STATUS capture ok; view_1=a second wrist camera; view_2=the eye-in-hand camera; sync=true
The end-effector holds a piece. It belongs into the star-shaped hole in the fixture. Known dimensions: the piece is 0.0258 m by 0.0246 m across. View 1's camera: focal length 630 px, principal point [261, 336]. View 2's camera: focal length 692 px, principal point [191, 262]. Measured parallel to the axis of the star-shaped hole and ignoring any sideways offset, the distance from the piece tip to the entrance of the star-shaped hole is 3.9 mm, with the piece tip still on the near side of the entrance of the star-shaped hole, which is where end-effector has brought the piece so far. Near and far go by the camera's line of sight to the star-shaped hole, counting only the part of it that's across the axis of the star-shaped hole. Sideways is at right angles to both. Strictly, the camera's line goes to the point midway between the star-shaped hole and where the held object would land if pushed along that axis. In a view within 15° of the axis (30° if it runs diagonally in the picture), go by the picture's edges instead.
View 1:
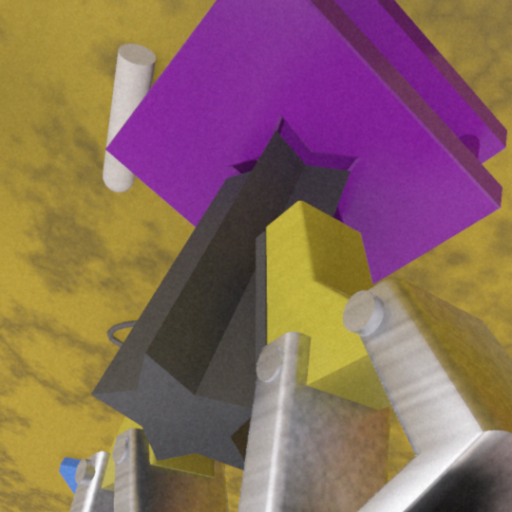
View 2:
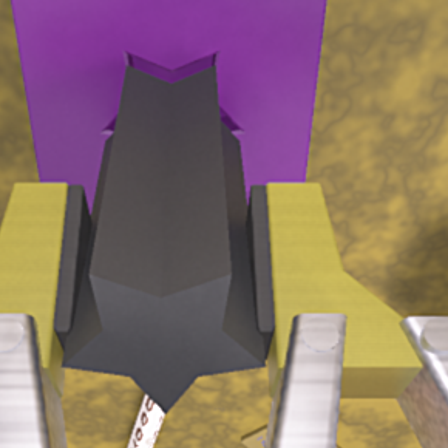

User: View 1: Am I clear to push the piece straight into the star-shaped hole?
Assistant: Yes. It's lined up and straight, so slide it straight in.
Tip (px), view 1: [290, 193]
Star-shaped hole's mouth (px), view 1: [295, 182]
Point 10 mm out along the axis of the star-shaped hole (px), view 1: [282, 210]
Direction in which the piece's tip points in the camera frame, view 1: [0.29, -0.70, 0.66]
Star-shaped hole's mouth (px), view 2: [172, 111]
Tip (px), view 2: [172, 121]
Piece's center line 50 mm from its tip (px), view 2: [164, 298]
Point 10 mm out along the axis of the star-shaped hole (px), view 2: [171, 136]
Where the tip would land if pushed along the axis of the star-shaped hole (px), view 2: [172, 111]
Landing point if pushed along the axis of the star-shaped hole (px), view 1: [295, 182]
